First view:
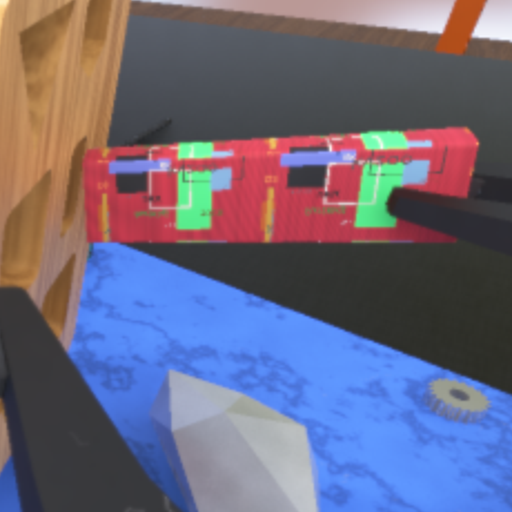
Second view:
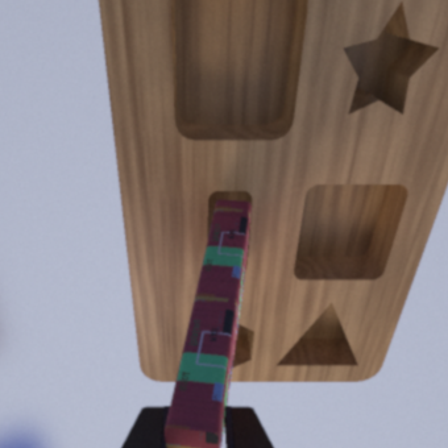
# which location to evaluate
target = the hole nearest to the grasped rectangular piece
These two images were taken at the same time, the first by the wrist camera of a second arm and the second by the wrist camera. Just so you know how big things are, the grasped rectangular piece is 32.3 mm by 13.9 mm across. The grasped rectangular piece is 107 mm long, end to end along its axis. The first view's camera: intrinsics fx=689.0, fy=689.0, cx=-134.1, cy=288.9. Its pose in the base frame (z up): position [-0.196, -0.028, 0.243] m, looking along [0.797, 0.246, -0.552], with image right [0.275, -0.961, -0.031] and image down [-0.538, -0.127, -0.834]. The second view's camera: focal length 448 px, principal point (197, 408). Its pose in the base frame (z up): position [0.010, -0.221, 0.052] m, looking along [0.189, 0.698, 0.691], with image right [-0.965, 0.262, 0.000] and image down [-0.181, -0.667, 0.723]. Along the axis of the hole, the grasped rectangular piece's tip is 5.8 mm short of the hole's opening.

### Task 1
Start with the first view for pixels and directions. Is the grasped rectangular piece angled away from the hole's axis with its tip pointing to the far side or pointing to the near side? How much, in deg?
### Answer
3° to the near side
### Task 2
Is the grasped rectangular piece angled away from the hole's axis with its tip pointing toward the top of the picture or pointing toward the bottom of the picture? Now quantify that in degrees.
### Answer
13° down
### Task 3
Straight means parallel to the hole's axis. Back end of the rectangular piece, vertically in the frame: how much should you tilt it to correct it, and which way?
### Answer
13°, down
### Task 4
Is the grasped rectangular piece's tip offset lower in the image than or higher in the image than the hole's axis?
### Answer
lower
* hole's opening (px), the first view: (73, 188)
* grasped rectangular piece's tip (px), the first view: (87, 196)
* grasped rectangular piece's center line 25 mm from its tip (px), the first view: (162, 194)
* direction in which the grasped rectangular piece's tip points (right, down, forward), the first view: [-0.90, -0.03, 0.43]
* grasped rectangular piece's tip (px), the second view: (231, 237)
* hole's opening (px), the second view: (228, 235)
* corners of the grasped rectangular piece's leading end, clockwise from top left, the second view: (215, 199), (251, 201), (245, 271), (214, 268)
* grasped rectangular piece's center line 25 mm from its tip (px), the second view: (225, 275)
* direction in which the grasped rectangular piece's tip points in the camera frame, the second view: [0.15, -0.81, 0.57]
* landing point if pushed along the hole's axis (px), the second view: (231, 231)
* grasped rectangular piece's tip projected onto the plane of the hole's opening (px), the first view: (71, 193)
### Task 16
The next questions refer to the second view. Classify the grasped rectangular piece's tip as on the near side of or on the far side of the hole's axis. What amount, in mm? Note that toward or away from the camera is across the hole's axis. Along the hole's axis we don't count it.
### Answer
1.5 mm to the near side
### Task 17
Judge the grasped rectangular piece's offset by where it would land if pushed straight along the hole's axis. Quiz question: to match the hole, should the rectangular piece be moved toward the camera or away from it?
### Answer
Away from it
